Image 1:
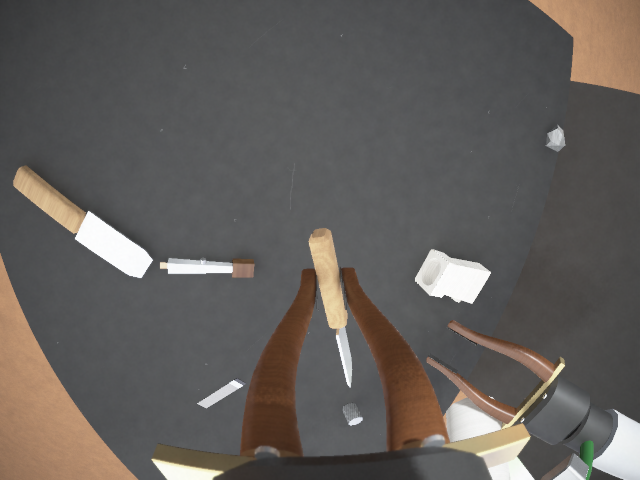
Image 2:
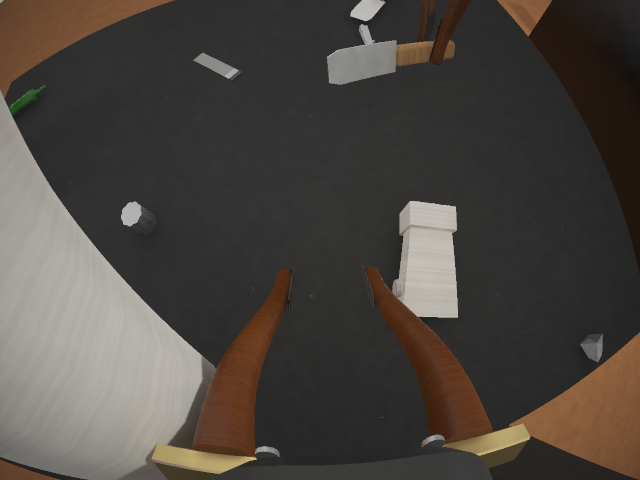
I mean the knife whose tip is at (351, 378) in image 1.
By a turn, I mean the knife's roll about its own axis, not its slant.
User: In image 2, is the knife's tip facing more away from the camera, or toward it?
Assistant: toward

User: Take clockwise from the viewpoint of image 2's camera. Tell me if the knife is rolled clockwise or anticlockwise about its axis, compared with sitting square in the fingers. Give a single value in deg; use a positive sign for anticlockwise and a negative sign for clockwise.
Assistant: 8.9

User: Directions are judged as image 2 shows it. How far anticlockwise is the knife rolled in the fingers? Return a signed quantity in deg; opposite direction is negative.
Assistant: 8.9
